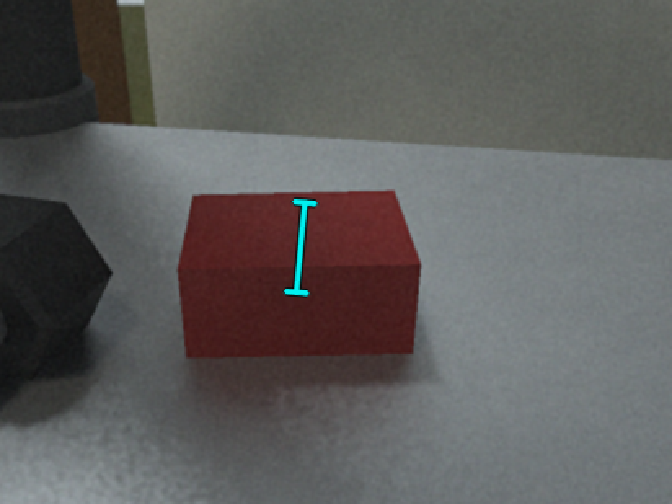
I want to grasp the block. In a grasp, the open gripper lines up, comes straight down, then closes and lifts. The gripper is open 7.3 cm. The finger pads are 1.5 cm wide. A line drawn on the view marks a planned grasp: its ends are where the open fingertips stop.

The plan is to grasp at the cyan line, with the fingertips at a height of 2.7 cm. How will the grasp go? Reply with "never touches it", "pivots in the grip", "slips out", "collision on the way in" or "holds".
holds
